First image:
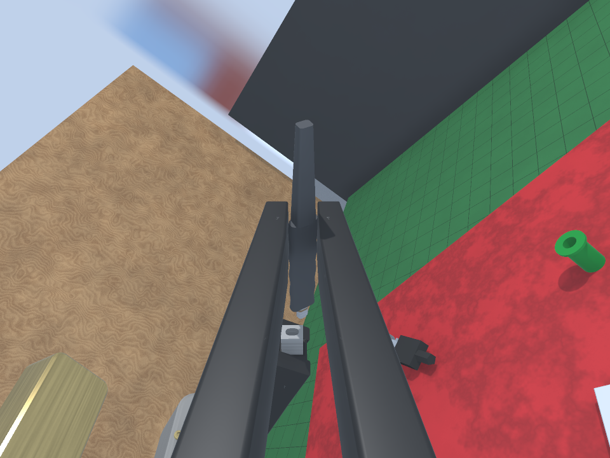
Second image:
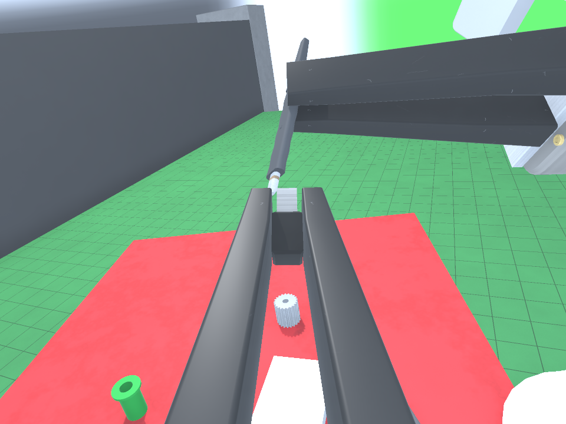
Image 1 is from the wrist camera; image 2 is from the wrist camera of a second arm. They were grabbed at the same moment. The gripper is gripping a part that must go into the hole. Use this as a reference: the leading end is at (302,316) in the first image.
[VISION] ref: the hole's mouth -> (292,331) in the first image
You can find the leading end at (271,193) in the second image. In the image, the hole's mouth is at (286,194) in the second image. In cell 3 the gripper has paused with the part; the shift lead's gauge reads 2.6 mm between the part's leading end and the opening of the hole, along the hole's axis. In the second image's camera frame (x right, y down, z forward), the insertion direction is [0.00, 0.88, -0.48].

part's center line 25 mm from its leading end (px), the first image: (302,276)
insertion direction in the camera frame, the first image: [0.00, 0.82, 0.58]
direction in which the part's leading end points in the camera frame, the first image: [-0.01, 0.70, 0.71]
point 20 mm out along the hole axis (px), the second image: (286,148)
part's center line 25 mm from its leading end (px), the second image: (283,139)
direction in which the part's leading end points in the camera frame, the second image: [-0.17, 0.86, -0.47]
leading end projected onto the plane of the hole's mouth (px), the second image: (271,200)
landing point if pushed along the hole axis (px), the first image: (302,320)

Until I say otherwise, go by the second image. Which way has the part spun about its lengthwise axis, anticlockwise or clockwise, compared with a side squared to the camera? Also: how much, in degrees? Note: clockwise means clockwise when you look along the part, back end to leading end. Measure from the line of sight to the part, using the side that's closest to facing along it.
Hard to tell from this view: probably between 6 degrees clockwise and 28 degrees anticlockwise. A closer look or another angle would help.

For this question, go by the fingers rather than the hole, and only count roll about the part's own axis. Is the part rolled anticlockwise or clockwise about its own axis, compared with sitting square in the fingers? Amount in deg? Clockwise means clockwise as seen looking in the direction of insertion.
anticlockwise, 30 degrees

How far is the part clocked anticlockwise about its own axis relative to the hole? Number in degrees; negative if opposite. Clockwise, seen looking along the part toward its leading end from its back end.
30

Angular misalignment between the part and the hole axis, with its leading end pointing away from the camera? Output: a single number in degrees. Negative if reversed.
0

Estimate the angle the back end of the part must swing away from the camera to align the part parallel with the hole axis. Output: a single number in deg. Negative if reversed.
0

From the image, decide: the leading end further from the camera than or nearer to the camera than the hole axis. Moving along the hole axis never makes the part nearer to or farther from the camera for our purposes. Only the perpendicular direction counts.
further

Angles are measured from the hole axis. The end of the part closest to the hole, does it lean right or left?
It leans left.

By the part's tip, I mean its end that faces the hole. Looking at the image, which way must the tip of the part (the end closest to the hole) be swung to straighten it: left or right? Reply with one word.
right

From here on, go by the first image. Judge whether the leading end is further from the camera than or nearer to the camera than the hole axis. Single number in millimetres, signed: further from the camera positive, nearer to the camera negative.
5.5

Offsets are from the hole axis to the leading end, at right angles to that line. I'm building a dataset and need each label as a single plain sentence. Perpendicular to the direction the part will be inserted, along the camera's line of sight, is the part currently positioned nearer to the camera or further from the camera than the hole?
It is positioned further from the camera.
